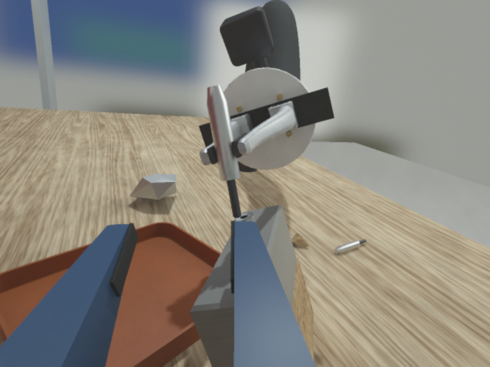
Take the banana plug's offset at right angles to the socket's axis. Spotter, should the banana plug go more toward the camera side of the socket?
No
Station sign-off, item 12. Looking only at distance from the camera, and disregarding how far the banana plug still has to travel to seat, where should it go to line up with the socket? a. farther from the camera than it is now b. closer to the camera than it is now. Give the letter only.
a
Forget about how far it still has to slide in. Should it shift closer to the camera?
No
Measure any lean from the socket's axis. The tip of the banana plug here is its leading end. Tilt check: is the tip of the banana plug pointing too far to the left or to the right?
left
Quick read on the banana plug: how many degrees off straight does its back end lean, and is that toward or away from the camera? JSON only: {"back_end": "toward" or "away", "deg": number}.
{"back_end": "away", "deg": 5}
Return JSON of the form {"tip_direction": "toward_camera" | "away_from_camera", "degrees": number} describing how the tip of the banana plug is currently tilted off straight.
{"tip_direction": "toward_camera", "degrees": 5}
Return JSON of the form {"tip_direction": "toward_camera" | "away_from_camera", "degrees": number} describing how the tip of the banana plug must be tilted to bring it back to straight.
{"tip_direction": "away_from_camera", "degrees": 5}
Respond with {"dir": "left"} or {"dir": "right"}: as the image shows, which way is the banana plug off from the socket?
{"dir": "left"}
